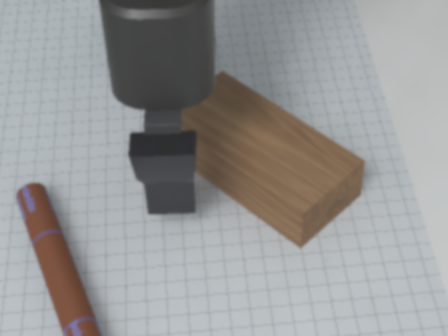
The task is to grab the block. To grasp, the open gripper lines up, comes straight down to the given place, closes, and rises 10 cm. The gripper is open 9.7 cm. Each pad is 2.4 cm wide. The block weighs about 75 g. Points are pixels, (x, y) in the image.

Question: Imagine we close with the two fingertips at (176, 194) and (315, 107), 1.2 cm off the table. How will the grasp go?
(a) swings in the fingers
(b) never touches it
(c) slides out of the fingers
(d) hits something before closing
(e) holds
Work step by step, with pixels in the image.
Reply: Way in: clear.
The fingers overlap it by 1.4 cm from their tips.
Width at the pads: 4.9 cm
Once gripped, the pads press on it about 5° from head-on.
Weight: about 75 g
Center of mass: (259, 154), 0.7 cm horizontally from the middle of where it's gripped
The pads can hold that.
Answer: e
